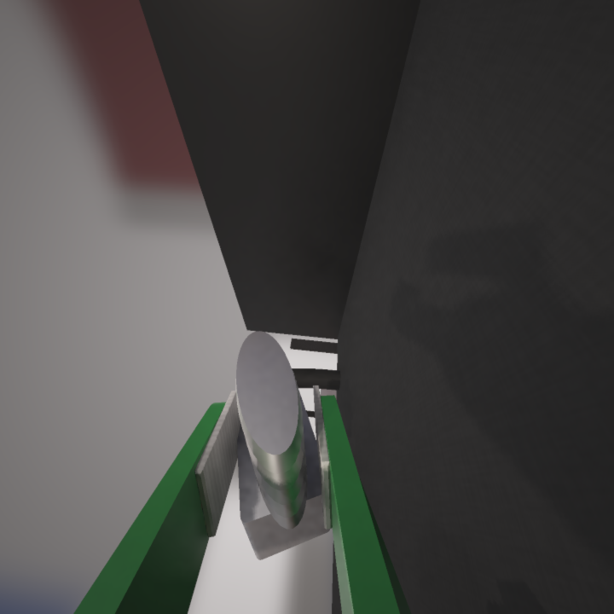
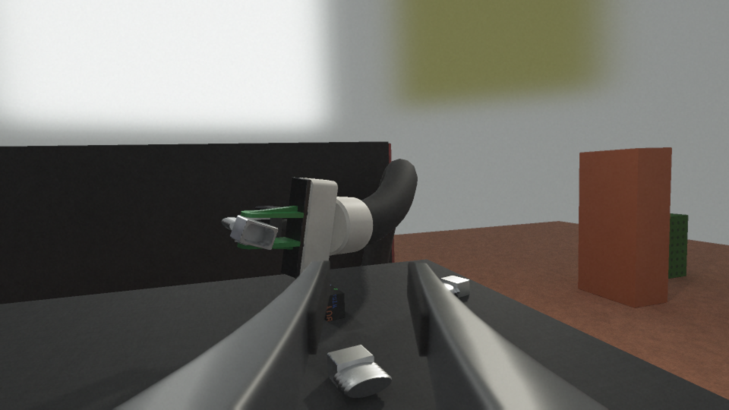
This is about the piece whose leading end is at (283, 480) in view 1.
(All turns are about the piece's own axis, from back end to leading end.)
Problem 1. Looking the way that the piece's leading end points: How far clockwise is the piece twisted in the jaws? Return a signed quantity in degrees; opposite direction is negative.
-14
